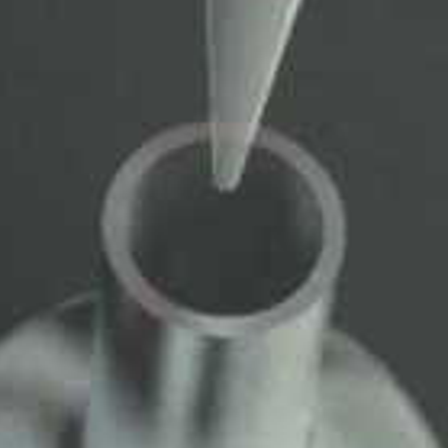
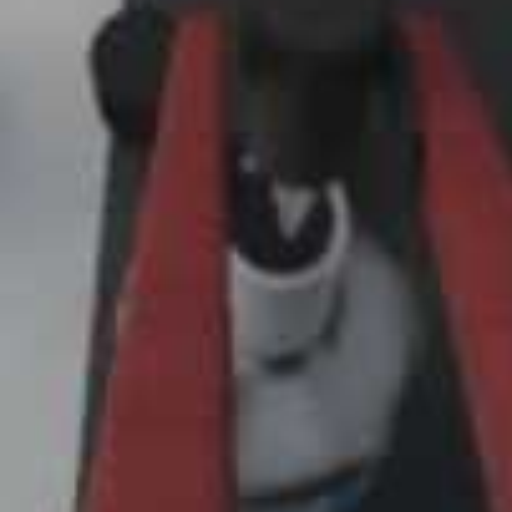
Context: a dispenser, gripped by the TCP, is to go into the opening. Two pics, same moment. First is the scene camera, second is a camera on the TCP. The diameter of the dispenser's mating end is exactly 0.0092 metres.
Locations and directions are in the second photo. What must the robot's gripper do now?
It's lined up and straight, so slide it straight in.
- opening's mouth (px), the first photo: [224, 227]
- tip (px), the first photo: [225, 180]
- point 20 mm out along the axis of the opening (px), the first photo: [240, 110]
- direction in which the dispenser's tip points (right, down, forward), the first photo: [-0.02, 0.45, 0.89]
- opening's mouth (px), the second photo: [280, 217]
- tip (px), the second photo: [289, 231]
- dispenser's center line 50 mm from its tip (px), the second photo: [304, 108]
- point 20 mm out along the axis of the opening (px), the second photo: [285, 173]
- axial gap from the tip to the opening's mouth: 2.5 mm
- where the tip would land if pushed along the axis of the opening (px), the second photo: [288, 236]
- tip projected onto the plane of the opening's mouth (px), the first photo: [223, 194]
